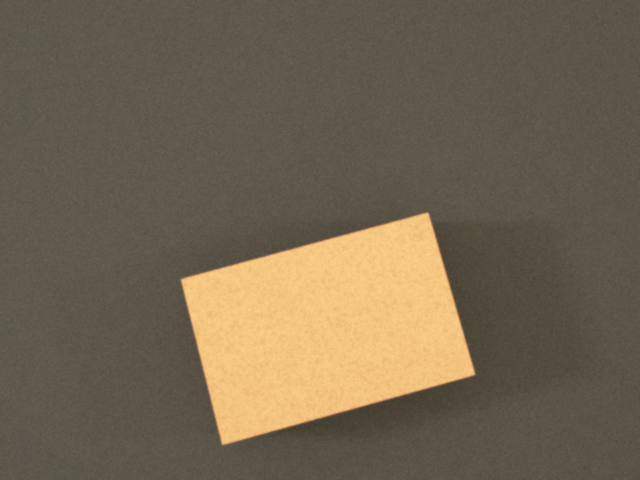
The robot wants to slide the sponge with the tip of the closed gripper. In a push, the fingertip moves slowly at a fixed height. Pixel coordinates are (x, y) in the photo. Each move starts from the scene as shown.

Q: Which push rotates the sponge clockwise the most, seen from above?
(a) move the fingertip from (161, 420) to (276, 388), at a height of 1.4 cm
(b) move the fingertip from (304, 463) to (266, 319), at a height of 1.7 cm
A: (b)
